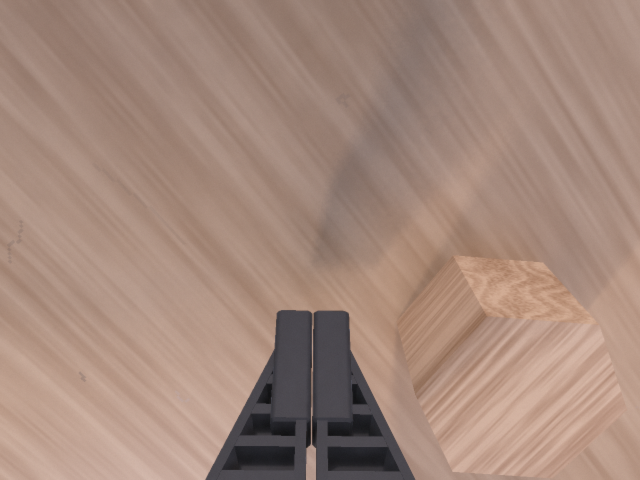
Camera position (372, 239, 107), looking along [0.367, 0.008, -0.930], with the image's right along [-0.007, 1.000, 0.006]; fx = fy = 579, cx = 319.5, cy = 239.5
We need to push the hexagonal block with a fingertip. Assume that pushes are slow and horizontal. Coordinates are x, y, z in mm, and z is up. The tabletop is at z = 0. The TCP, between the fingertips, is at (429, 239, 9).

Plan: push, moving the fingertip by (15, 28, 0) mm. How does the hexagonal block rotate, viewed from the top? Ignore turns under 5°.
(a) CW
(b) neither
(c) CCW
c

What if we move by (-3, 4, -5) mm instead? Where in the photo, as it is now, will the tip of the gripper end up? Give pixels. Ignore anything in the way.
(331, 300)

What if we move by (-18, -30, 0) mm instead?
(146, 239)

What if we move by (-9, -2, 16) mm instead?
(300, 328)
